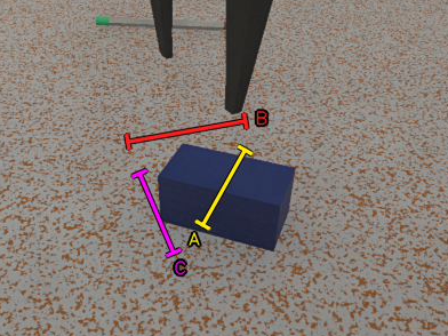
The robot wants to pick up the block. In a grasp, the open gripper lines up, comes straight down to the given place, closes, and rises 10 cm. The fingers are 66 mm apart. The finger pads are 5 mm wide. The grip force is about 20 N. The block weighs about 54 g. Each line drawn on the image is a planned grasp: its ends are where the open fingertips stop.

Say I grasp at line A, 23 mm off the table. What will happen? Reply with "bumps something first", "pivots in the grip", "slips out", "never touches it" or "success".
success
